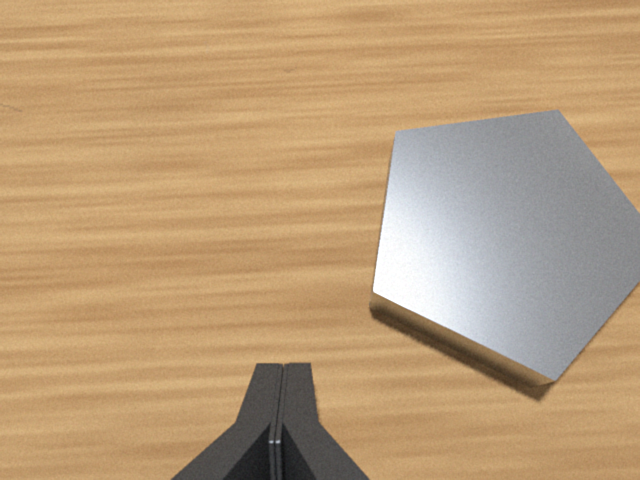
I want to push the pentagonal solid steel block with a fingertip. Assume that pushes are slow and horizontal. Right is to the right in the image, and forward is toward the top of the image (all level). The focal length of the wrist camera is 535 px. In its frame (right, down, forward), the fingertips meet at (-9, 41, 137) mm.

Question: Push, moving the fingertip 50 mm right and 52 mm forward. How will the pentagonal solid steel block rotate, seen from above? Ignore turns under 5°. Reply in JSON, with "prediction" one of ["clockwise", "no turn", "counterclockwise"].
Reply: {"prediction": "clockwise"}

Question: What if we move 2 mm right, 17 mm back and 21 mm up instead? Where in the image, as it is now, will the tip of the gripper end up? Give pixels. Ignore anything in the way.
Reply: (286, 475)

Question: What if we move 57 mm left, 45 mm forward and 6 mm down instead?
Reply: (99, 242)
